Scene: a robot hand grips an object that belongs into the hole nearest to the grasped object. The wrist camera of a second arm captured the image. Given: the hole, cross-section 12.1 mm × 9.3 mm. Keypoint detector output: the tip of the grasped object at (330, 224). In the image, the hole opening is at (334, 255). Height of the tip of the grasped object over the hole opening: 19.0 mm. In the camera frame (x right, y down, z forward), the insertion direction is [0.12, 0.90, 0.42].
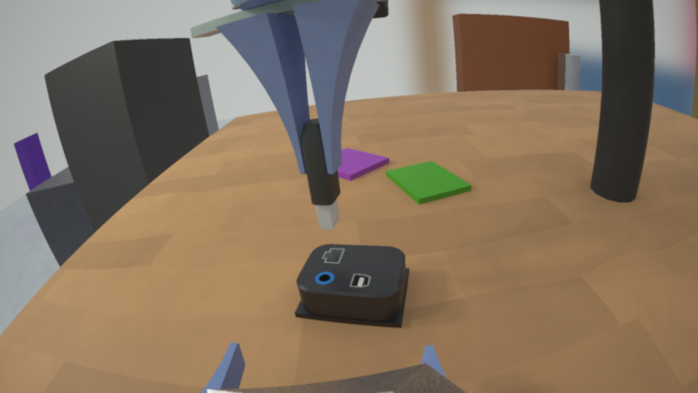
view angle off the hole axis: 54.3 deg
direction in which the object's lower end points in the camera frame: [0.12, 0.90, 0.42]
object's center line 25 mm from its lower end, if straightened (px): (323, 180)
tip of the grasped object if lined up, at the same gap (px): (329, 226)
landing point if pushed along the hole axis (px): (335, 253)
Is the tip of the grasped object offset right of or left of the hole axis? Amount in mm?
1 mm right
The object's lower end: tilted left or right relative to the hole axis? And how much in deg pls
0.0 deg
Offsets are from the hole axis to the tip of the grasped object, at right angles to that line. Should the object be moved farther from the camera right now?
No
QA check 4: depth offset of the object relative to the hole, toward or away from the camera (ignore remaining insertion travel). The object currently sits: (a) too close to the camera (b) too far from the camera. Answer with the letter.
b
